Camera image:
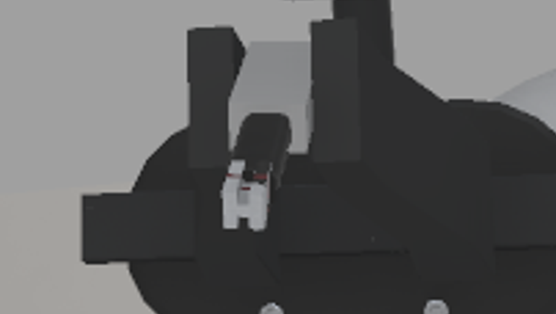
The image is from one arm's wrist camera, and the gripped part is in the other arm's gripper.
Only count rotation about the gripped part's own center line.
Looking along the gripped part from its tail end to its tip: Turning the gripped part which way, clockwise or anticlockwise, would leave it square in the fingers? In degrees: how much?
clockwise, 4.6 degrees

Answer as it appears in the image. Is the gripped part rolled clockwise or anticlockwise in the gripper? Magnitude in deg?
clockwise, 4.6 degrees

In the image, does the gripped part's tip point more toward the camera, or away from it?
toward
